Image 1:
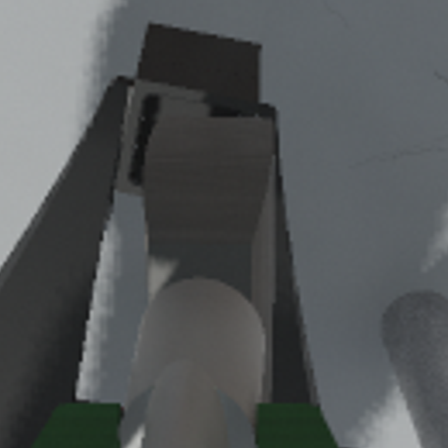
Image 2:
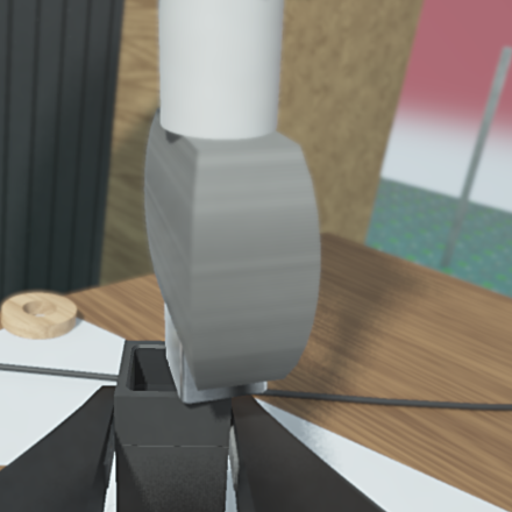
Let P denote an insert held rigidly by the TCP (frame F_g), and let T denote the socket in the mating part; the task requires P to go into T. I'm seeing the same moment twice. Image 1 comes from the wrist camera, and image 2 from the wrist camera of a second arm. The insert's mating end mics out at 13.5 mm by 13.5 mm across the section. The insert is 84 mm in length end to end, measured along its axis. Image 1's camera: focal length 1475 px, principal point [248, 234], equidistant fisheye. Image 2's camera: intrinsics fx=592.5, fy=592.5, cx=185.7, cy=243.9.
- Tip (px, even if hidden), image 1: [225, 181]
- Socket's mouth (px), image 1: [185, 147]
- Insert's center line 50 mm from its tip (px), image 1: [194, 395]
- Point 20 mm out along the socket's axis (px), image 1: [177, 211]
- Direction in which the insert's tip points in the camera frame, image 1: [0.06, -0.52, 0.85]
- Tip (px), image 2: [214, 373]
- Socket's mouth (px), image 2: [173, 366]
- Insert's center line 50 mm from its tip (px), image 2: [219, 40]
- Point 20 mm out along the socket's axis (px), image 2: [175, 251]
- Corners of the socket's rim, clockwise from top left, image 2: [134, 345], [213, 346], [217, 390], [128, 389]
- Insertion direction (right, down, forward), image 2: [-0.02, 0.95, 0.32]
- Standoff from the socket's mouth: 1 mm
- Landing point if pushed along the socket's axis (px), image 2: [213, 378]
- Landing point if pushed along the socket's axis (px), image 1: [225, 178]
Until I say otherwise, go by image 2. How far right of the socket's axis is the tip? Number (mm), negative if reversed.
7
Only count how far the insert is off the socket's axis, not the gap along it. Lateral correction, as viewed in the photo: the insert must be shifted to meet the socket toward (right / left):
Left
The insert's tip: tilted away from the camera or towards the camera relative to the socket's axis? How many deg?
Away, 4 deg
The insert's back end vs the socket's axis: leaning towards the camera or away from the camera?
Towards
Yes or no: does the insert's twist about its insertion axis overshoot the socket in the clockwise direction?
No
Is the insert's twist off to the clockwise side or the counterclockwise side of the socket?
counterclockwise
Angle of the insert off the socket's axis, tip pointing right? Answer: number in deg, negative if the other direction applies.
2
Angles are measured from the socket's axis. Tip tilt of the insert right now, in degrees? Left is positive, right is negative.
-2°
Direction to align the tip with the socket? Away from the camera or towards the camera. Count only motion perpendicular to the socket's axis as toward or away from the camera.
Away
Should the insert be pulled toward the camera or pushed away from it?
pushed
